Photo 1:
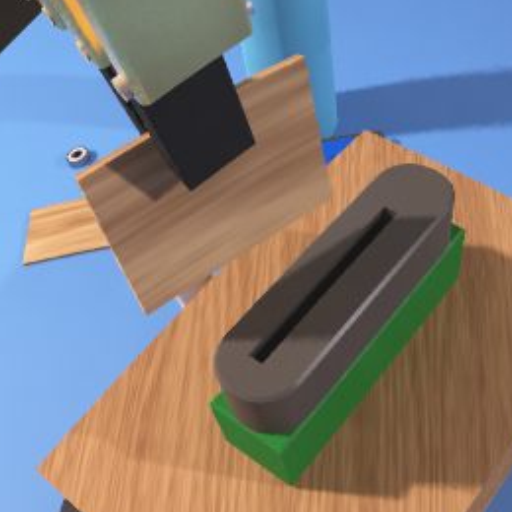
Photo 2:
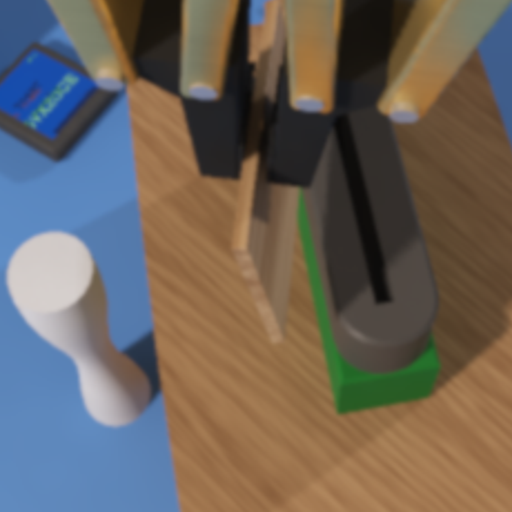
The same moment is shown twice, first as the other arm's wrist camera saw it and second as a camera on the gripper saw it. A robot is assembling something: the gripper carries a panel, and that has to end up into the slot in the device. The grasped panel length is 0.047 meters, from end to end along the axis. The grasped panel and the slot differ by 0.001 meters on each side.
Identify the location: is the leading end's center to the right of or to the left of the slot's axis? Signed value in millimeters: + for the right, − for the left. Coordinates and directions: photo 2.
-16.7

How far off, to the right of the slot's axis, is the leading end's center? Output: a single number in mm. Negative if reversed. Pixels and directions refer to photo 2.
-16.7

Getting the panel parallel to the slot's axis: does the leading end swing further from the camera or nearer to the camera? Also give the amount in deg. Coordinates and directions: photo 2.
1° further

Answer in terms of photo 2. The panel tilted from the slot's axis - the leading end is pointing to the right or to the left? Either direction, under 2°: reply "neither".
right

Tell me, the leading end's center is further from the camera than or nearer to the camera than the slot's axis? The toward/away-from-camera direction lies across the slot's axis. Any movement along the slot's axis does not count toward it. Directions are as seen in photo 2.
nearer

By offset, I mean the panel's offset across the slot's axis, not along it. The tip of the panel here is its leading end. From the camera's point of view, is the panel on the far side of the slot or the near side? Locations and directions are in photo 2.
The near side

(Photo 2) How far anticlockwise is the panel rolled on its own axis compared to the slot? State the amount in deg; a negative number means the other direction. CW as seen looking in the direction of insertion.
-15

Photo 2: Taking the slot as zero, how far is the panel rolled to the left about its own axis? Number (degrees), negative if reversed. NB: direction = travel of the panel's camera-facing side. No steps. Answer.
15

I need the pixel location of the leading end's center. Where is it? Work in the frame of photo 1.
(240,251)

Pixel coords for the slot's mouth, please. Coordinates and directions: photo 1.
(327,278)

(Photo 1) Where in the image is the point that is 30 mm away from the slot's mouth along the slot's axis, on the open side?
(319,205)

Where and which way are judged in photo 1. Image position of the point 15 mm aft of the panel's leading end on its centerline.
(226,211)

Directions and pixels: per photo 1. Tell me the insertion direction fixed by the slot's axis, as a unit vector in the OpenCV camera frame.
[0.08, 0.46, 0.88]

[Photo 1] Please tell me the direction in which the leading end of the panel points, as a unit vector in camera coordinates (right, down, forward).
[0.16, 0.55, 0.82]

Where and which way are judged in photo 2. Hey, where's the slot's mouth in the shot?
(358,193)

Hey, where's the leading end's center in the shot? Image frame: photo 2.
(290,225)

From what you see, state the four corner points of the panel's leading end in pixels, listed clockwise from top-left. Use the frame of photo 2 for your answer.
(295,121), (306,121), (284,343), (272,342)

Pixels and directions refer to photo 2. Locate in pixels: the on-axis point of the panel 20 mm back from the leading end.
(277,181)

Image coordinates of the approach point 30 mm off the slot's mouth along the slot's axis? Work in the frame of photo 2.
(365,128)

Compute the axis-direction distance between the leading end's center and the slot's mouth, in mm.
10.7

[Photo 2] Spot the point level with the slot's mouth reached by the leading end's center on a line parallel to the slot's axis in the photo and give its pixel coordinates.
(290,245)

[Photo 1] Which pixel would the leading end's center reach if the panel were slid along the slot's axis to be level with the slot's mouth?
(246,275)

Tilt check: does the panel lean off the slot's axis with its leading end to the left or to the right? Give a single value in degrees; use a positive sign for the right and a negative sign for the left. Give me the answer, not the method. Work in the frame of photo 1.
3

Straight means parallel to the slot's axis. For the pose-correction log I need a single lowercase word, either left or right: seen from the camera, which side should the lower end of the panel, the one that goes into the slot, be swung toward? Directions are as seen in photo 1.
left

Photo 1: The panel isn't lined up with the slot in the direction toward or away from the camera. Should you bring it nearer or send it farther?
Nearer

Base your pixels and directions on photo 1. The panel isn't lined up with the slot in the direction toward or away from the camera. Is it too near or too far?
Too far
